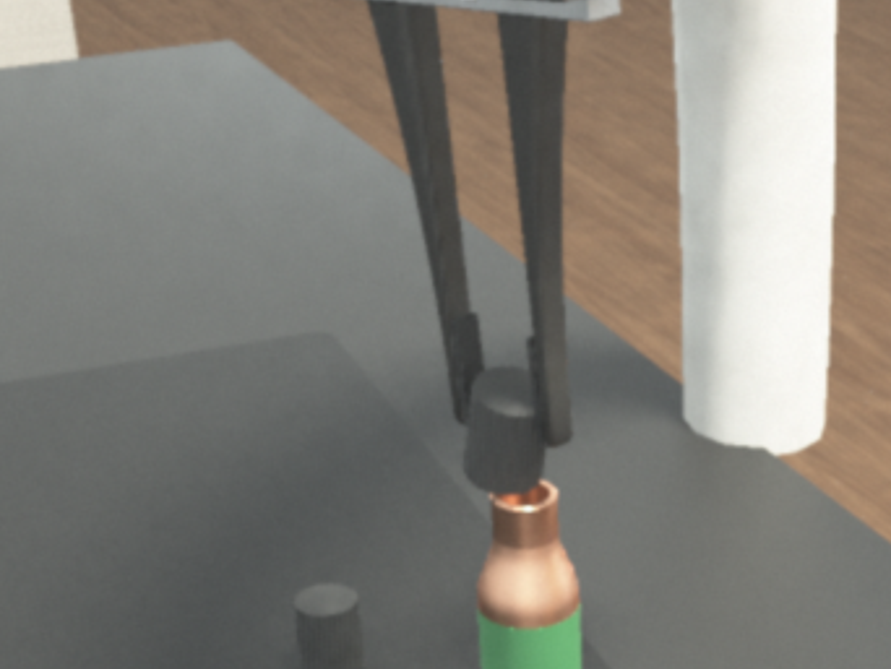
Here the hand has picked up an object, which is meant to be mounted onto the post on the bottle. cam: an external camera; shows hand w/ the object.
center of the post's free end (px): (523, 493)
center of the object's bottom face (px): (502, 470)
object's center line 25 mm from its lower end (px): (511, 403)
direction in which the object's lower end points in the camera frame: [-0.20, 0.69, 0.70]
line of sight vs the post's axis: 63 degrees
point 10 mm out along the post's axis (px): (522, 463)
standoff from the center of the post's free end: 4.4 mm
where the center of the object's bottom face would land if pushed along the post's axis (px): (503, 483)

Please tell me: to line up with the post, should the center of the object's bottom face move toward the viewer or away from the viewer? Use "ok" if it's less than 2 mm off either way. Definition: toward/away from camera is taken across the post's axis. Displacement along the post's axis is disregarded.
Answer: toward

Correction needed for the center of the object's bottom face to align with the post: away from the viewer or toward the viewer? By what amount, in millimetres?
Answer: toward, 6.8 mm

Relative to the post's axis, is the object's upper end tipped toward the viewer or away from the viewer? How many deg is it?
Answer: toward, 12 degrees

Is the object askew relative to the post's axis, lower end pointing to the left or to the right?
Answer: left

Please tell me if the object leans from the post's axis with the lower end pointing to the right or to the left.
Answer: left
